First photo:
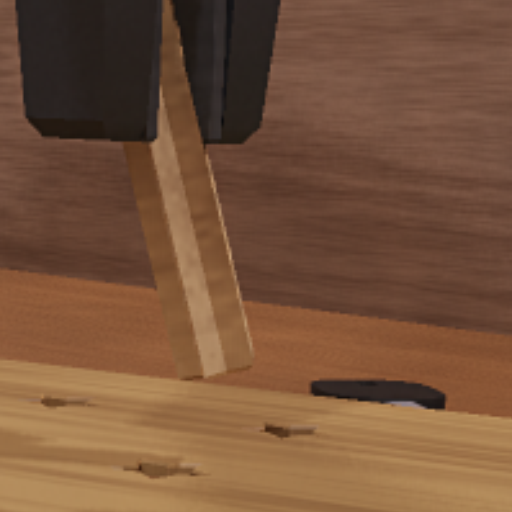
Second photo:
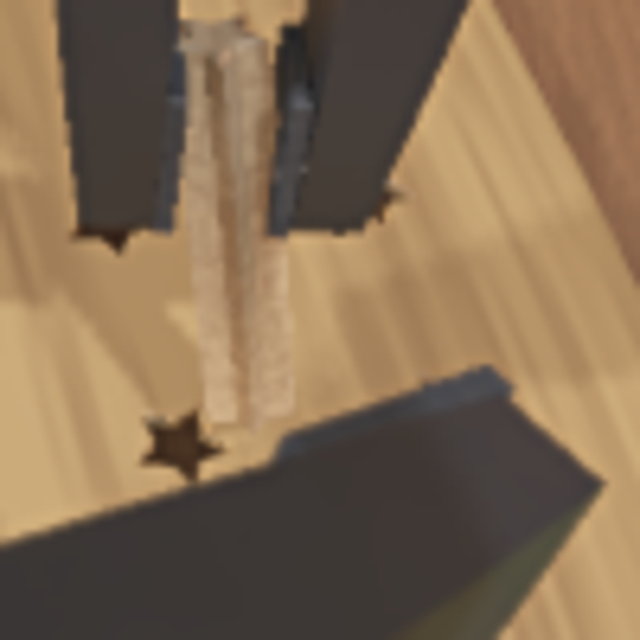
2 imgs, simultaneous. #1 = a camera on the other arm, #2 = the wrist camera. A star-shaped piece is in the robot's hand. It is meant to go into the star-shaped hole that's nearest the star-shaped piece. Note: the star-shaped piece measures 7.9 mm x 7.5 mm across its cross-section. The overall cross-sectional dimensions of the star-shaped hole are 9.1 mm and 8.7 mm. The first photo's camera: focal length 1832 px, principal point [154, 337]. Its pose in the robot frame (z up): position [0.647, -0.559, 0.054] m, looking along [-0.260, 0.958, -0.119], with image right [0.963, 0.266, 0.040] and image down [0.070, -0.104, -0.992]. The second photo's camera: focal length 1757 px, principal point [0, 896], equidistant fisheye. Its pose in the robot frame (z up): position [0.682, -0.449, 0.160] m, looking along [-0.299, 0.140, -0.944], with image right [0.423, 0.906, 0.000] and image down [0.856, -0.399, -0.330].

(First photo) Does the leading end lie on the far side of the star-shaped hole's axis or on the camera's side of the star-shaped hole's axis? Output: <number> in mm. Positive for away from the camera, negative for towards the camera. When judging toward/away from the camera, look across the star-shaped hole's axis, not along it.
2.6

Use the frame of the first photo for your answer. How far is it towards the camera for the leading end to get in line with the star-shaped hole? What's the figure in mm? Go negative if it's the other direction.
2.6

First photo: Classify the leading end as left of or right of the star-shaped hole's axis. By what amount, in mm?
Right, 5.2 mm

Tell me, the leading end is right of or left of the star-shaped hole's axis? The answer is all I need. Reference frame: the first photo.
Right

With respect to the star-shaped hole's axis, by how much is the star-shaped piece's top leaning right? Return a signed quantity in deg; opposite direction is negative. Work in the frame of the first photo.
-16

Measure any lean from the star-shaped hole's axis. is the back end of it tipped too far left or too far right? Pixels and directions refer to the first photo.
left

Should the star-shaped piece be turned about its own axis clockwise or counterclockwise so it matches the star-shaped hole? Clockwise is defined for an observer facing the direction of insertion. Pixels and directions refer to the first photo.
Counterclockwise

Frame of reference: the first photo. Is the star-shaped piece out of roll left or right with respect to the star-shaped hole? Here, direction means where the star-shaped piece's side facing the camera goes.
Left
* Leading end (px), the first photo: [221, 373]
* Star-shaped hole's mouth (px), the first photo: [162, 468]
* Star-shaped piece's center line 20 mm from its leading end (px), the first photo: [173, 168]
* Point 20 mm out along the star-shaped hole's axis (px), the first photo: [171, 257]
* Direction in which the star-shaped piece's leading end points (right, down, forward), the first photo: [0.23, 0.97, 0.10]
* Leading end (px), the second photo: [250, 411]
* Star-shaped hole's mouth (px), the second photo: [181, 443]
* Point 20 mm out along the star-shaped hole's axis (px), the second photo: [202, 313]
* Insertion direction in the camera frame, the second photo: [0.00, 0.33, 0.94]
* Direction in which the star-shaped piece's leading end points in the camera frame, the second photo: [0.16, 0.52, 0.84]
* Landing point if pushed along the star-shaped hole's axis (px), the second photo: [238, 465]
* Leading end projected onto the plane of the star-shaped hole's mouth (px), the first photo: [217, 466]

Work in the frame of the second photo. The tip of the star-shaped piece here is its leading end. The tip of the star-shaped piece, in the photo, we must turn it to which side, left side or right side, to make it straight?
left

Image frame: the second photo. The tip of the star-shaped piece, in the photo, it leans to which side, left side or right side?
right

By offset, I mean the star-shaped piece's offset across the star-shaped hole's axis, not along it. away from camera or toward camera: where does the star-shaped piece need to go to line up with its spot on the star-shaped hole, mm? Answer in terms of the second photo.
away from camera, 1.2 mm

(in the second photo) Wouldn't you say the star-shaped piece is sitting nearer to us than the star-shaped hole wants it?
Yes
